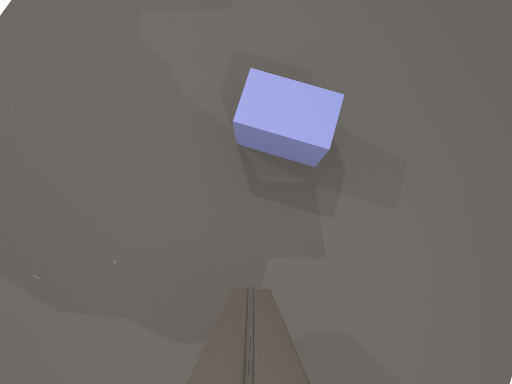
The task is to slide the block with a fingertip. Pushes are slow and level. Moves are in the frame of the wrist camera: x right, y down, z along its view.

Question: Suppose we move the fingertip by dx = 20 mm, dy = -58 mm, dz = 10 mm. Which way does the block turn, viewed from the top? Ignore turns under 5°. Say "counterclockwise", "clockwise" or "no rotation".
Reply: counterclockwise

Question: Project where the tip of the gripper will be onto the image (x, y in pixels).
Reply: (306, 132)

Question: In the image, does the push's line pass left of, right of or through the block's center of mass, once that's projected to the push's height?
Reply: Right of it

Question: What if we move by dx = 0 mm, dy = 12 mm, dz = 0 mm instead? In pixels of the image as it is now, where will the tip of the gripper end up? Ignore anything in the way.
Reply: (250, 342)

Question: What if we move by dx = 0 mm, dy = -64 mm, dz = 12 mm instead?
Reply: (251, 115)

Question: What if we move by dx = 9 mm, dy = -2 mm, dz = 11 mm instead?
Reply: (276, 288)
